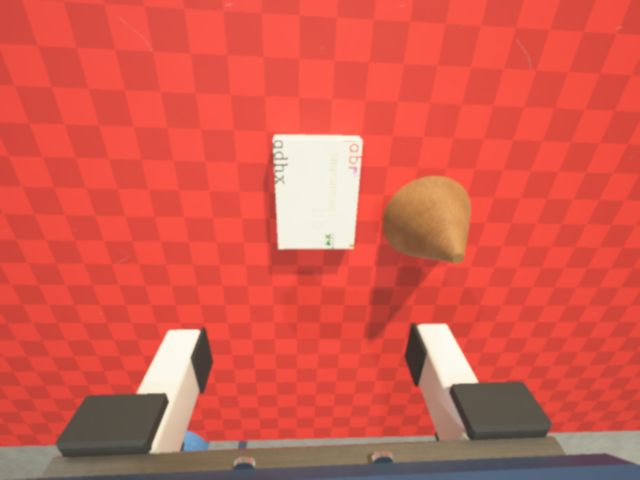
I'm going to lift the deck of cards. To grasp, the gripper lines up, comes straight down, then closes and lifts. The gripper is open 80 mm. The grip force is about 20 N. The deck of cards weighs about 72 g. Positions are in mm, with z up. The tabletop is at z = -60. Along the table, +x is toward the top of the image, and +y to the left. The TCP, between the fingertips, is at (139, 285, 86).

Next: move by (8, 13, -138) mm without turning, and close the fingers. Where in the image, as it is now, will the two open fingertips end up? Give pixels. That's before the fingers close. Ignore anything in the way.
(237, 198) and (341, 198)

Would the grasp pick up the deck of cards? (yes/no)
no

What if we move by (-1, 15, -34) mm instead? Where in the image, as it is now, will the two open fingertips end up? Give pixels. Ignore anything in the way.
(197, 294) and (358, 291)

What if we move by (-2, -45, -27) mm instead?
(319, 300) and (480, 297)

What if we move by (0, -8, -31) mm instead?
(243, 294) and (405, 291)

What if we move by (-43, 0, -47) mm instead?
(242, 334) and (375, 331)

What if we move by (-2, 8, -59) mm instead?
(223, 265) and (363, 264)

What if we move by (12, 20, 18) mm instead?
(128, 364) and (370, 357)

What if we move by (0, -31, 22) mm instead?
(286, 390) and (512, 383)
